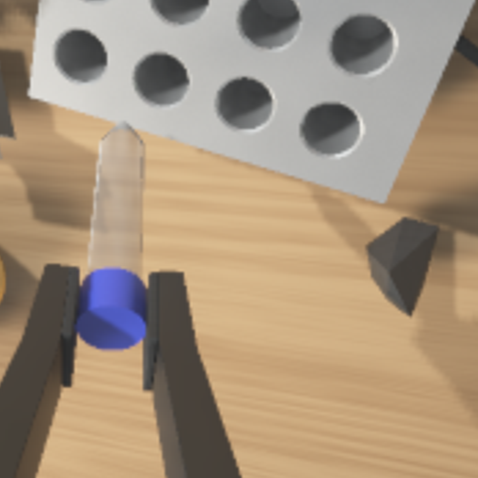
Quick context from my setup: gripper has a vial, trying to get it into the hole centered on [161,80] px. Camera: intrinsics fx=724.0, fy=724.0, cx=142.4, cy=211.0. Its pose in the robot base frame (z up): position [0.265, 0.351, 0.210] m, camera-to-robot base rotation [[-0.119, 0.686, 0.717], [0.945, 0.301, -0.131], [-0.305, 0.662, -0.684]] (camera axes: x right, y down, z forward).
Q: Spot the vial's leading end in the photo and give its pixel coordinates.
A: (123, 124)
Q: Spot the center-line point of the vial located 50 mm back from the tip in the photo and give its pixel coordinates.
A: (115, 263)
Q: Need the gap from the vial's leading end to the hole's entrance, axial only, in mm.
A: 14.2 mm
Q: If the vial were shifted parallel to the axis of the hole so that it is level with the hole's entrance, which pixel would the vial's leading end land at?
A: (138, 104)
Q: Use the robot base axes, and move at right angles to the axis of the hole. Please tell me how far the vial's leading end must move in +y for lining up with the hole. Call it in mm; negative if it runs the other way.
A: 4.9
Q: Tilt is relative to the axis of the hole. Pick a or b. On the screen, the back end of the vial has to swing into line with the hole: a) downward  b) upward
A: b
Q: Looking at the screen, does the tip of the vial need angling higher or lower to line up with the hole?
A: Lower
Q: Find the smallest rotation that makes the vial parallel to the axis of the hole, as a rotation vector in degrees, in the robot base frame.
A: [16, -8, 4]
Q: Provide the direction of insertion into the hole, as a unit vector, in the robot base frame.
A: [0.23, 0.00, -0.97]
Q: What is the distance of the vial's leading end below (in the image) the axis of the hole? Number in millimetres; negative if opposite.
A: 7.5
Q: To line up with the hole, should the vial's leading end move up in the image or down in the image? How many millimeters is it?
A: up, 7.5 mm
